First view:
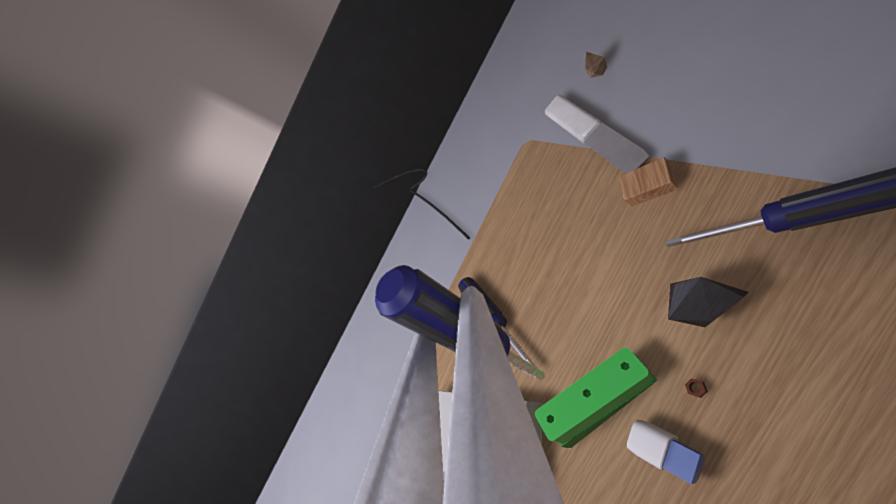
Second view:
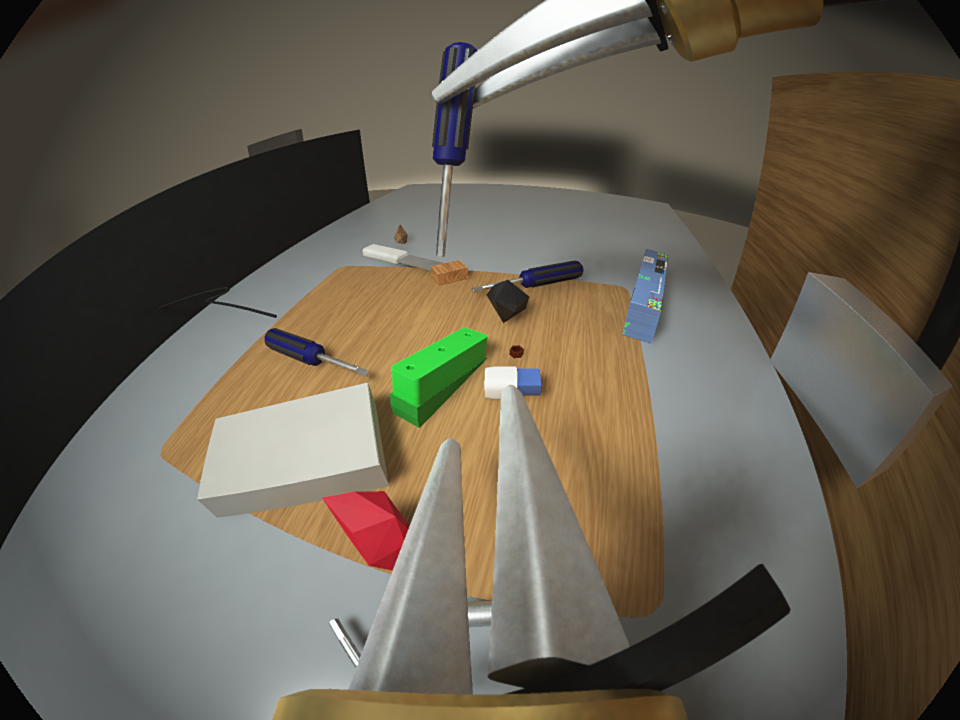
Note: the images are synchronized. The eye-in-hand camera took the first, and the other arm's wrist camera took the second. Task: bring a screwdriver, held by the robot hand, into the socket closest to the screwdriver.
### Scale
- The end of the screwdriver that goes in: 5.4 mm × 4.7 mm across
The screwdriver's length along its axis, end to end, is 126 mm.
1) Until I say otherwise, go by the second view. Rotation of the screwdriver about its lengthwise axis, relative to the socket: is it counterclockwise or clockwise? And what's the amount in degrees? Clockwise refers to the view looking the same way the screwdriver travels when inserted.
Unclear from this view: probably between 4 deg clockwise and 24 deg counterclockwise. I'd look again from closer, or from another side.
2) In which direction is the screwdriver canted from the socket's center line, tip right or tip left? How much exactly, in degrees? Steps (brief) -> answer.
Tip at [440, 256]
50 mm back along its center line: [447, 170]
If it were straight, that would be at [445, 170]
The difference has a component of 2.1 px right
At about 1.82 px/mm, that's 2.1 / 1.82 = 1.2 mm
Its tail end leans asin(1.2 / 50) = 1° that way, so its tip points left
Final answer: 1 deg left
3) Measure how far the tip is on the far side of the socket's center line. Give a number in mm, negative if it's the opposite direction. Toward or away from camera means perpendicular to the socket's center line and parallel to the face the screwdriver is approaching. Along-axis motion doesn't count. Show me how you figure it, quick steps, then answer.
The second view: tip at [440, 256], socket at [442, 349]
The first view: tip at [540, 375], socket at [586, 392]
Let g be the gap along the axis, d the offset away from the second view's camera, and s the offset to the right in the second view
s ≈ -3.7 mm
In the second view it looks 54.0 mm out along the axis: 0.89 g + 0.46 d = 54.0
In the first view it looks 5.0 mm across the axis (down is positive): -0.98 d - 0.21 s = 5.0
Solving: g = 62.9 mm, d = -4.3 mm
Final answer: -4.3
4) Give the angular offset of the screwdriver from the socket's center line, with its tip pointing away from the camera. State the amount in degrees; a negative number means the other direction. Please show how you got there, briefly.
If it were straight, the screwdriver would be seen about 77° from end-on
It's seen about 78° from end-on
Its tail end leans 78 - 77 = 1° away from the camera, so its tip points towards the camera
Final answer: -1
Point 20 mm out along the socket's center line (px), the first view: [576, 386]
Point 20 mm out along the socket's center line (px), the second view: [443, 321]
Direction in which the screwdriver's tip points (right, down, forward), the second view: [-0.11, 0.87, 0.48]
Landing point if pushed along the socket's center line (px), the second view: [436, 352]
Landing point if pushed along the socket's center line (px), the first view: [579, 397]
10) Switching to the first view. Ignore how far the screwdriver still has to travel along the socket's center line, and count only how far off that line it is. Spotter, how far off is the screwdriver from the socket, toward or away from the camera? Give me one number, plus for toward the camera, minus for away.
-2.8 mm
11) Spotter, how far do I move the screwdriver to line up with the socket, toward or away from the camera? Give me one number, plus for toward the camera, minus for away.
+2.8 mm
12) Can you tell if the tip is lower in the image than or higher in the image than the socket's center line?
Lower
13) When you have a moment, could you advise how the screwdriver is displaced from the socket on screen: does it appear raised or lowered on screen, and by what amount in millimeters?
Lowered, 4.9 mm
